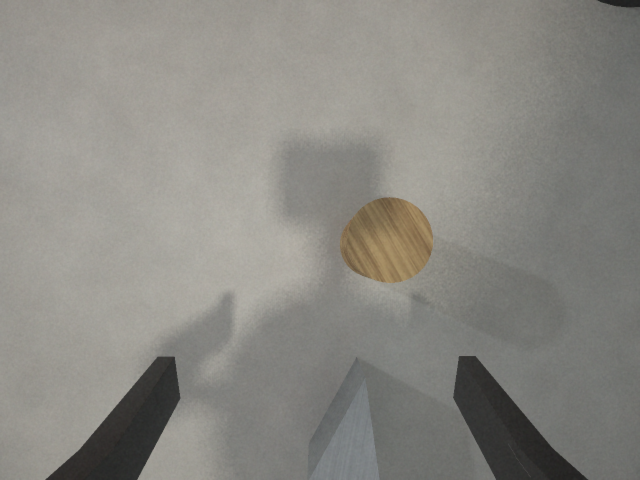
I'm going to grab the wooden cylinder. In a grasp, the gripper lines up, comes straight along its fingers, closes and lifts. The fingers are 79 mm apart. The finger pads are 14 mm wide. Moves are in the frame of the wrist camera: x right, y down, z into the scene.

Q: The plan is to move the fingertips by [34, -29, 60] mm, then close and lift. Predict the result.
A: It's held firmly, and lifts cleanly.

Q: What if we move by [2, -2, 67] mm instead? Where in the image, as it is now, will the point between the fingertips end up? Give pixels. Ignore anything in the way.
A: [321, 318]

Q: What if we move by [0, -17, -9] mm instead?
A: [316, 324]
